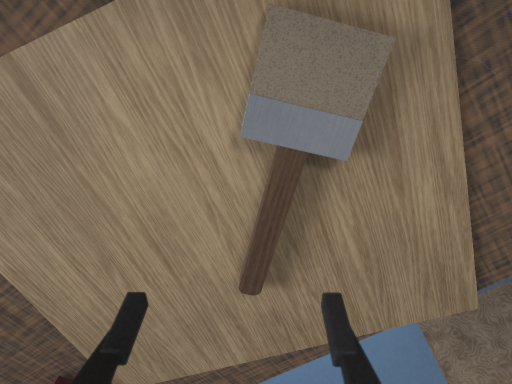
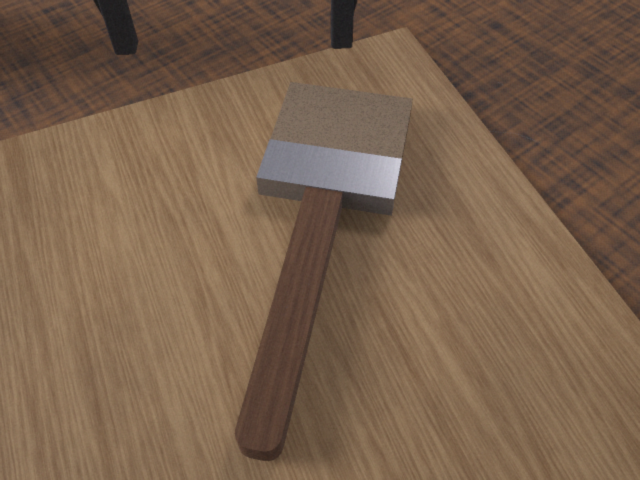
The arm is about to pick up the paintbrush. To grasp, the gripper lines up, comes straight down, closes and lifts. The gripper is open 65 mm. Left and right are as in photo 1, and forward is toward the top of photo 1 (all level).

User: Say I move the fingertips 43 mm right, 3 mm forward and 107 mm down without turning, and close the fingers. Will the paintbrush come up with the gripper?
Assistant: Yes.

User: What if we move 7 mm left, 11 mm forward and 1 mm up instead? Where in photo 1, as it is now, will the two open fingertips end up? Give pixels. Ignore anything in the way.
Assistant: (123, 278) and (306, 279)

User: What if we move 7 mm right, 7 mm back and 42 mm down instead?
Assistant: (190, 243) and (321, 244)

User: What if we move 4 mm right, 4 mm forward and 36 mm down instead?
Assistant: (177, 233) and (317, 233)

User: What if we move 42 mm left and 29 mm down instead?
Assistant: (75, 248) and (218, 248)

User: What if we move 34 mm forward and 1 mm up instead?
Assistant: (130, 226) and (331, 226)

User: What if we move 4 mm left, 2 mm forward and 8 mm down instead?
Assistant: (142, 279) and (307, 279)

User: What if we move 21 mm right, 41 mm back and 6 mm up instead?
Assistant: (209, 381) and (365, 382)
